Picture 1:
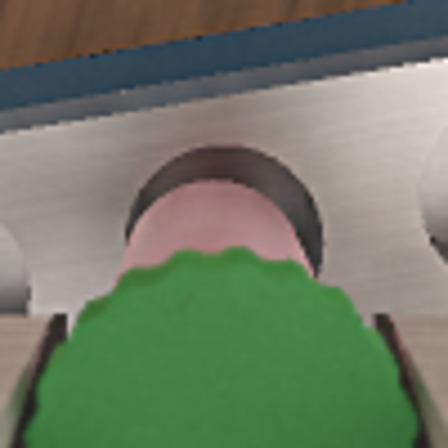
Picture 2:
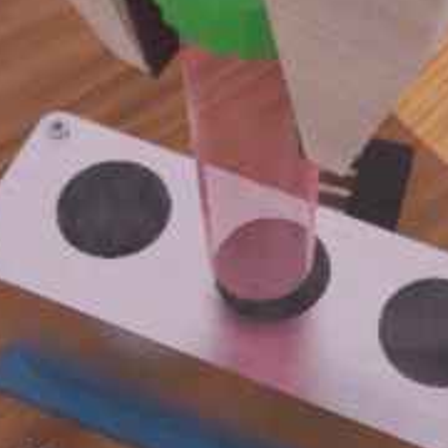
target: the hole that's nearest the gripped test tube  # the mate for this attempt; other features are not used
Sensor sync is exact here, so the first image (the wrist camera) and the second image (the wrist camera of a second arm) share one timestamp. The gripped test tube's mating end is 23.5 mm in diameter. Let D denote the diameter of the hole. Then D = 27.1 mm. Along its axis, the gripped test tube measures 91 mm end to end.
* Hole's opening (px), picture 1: [224, 243]
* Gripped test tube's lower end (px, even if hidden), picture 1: [213, 268]
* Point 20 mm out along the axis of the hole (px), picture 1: [225, 268]
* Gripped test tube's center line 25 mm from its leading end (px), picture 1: [215, 302]
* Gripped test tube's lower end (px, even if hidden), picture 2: [260, 255]
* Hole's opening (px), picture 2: [271, 268]
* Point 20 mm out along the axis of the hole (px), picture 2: [270, 222]
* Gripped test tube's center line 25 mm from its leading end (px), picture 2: [258, 192]
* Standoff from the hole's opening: 8 mm
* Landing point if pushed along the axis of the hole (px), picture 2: [261, 271]
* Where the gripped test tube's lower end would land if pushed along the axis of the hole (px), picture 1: [213, 258]
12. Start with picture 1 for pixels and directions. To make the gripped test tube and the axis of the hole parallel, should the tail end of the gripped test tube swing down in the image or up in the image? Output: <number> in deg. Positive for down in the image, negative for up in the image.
1
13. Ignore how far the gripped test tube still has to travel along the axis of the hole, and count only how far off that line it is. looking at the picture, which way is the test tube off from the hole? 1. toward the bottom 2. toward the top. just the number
1
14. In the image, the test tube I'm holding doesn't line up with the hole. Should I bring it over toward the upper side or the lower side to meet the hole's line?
upper
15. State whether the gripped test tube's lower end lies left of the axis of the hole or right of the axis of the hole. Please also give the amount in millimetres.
1 mm left
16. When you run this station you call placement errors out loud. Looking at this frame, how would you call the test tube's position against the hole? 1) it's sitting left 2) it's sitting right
1
